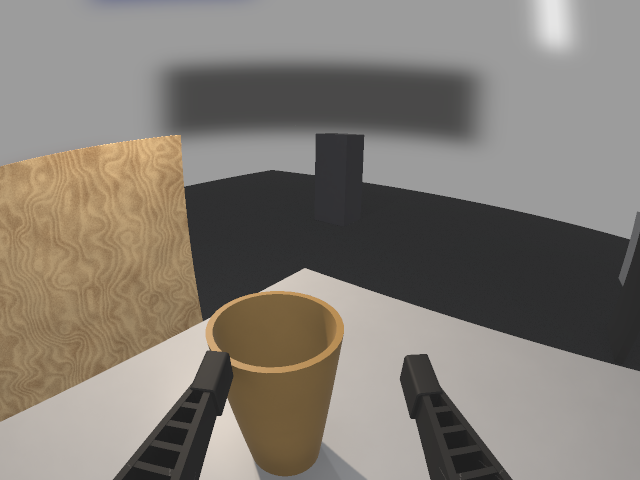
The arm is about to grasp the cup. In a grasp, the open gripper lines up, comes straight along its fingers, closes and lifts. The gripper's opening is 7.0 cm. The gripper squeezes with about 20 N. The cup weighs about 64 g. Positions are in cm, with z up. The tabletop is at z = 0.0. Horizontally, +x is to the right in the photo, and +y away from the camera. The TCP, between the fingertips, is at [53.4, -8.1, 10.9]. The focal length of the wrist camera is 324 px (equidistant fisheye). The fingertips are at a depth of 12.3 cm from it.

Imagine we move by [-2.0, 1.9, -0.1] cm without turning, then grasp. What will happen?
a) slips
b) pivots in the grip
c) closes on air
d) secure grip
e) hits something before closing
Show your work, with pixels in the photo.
Open fingertips: [200, 335] and [349, 342]
Their height above the table: 10.8 cm
Way in: clear.
The fingers overlap it by 2.3 cm from their tips.
Width at the pads: 6.1 cm
Once gripped, the pads press on it about 20° from head-on.
Weight: about 64 g
Center of mass: [280, 400]
The pads can hold that.
Answer: d

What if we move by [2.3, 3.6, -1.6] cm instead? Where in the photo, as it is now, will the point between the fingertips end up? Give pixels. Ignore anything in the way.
[361, 343]

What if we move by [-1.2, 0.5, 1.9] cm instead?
[286, 323]

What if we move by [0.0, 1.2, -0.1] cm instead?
[316, 350]

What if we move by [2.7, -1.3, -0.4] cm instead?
[387, 397]
